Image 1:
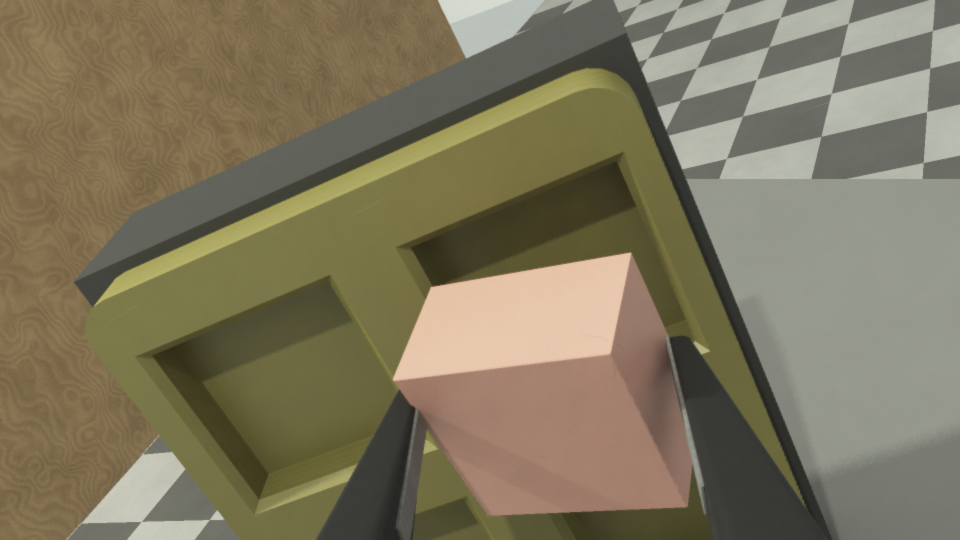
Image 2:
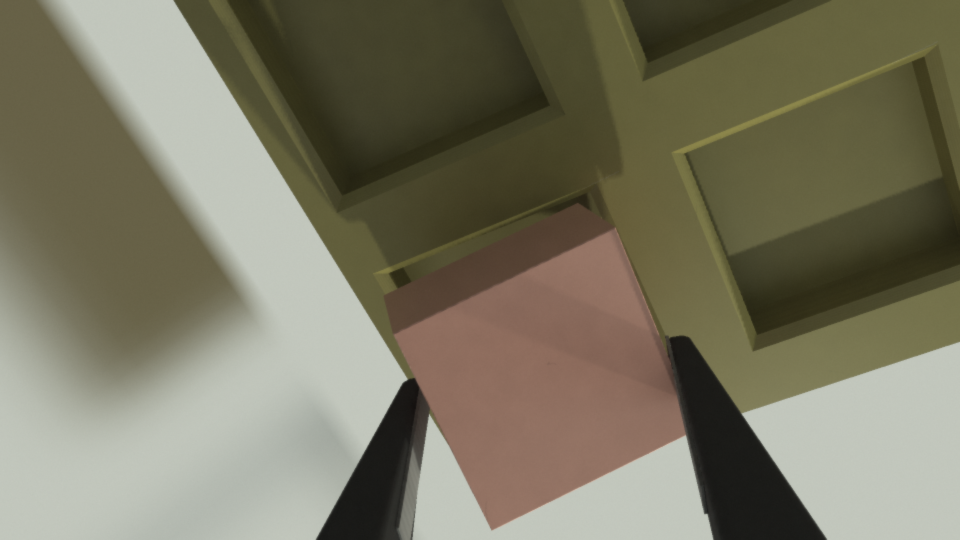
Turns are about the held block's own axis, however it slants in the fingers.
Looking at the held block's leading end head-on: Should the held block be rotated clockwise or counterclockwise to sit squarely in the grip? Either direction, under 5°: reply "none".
Counterclockwise
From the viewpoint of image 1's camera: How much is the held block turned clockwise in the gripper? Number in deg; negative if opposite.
-12.1
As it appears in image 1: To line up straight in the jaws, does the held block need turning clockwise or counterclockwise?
Clockwise
